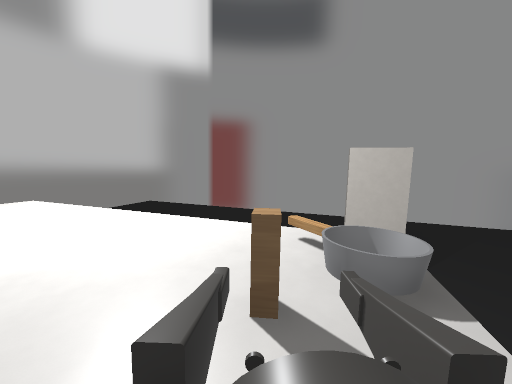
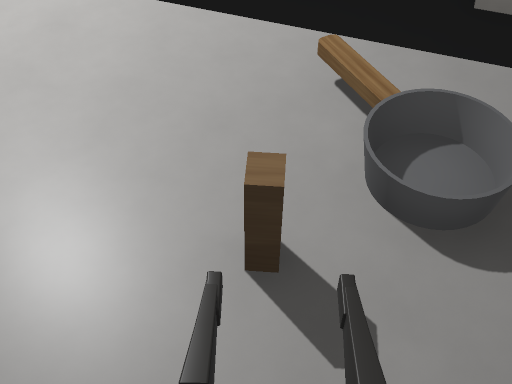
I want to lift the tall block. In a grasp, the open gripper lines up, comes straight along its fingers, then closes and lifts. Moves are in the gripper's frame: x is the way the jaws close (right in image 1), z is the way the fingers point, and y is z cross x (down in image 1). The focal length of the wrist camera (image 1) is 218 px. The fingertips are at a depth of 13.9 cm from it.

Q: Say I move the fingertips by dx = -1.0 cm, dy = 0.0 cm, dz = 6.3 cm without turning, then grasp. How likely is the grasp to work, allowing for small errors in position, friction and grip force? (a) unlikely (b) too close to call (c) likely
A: c

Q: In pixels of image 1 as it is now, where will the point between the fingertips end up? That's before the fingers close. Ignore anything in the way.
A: (266, 245)
